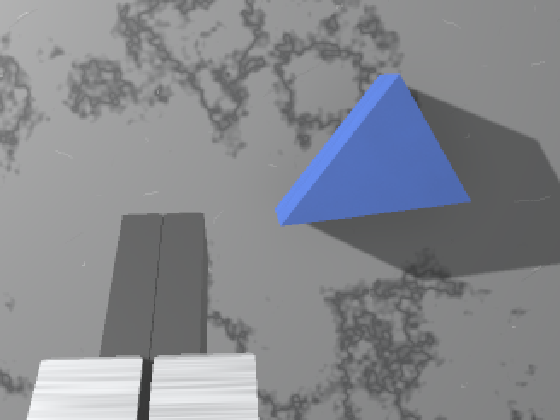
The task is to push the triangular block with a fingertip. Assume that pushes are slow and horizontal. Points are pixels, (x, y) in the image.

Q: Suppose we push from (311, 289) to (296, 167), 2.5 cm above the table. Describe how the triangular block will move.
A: It slides, and turns clockwise by about 35° (seen from above).
